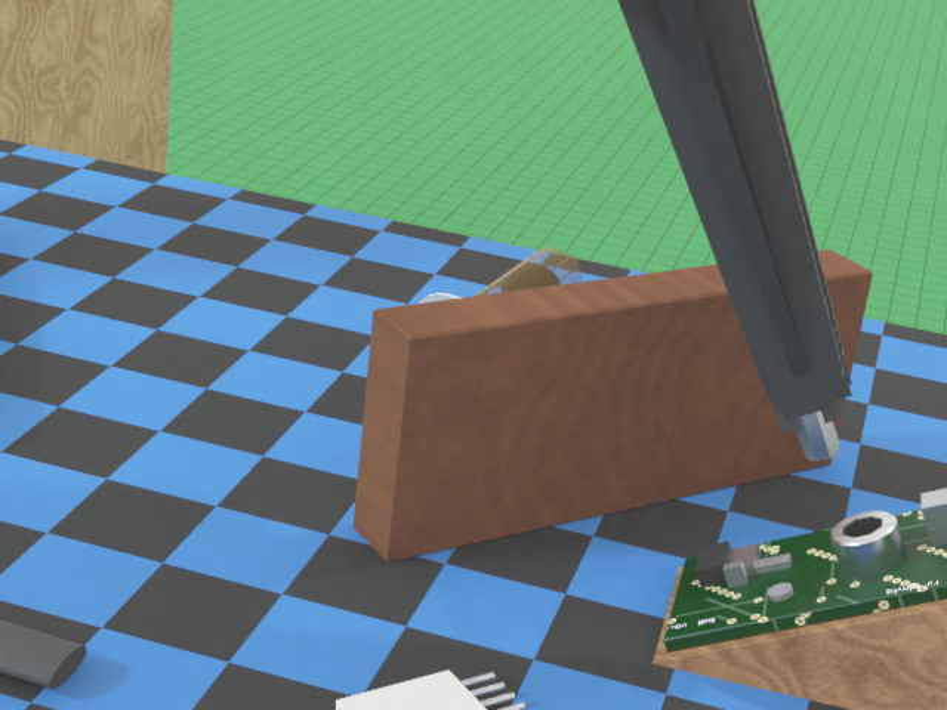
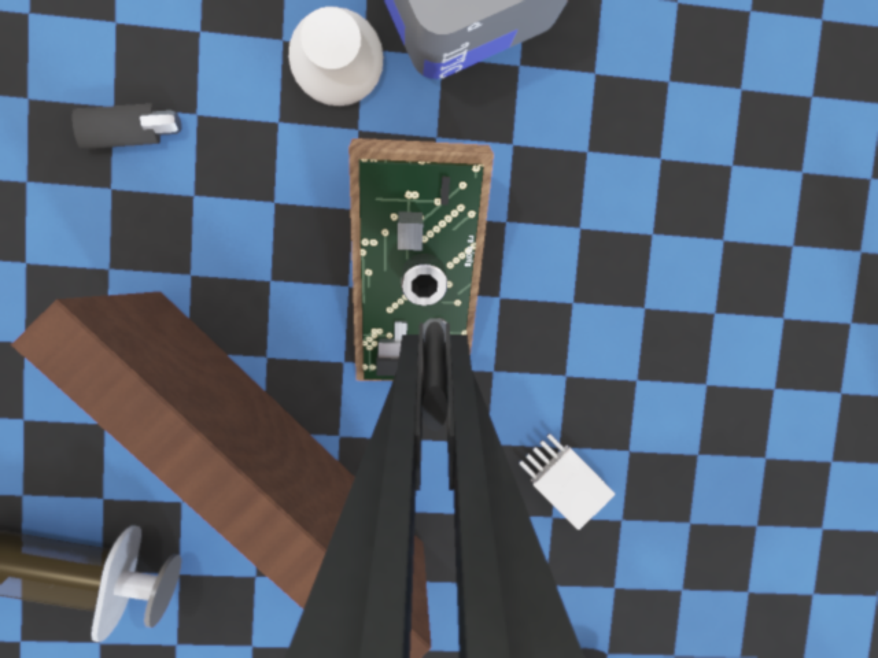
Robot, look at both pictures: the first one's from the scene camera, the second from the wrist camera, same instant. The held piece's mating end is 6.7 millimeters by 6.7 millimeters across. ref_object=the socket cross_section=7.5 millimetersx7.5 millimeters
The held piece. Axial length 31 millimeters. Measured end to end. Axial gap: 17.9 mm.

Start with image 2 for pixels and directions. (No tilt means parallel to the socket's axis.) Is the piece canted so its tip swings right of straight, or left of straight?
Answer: Right
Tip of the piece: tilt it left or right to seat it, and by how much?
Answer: Left by 3°
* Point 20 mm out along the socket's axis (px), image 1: [833, 437]
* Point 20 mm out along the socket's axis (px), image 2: [426, 323]
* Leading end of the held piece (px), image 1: [823, 454]
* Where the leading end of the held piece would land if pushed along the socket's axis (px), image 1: [849, 534]
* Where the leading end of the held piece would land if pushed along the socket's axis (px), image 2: [431, 293]
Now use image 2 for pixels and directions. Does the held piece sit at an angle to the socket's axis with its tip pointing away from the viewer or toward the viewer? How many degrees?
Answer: 0°
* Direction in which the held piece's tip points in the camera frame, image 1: [0.33, 0.91, 0.24]
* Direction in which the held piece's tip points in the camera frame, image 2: [0.00, -0.53, 0.85]
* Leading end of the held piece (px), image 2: [434, 327]
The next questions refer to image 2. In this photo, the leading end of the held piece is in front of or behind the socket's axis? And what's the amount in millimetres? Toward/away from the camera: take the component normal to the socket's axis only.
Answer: 2.7 mm behind
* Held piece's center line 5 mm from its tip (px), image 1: [816, 431]
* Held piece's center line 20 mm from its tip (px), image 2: [434, 375]
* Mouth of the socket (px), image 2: [424, 286]
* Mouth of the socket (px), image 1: [862, 526]
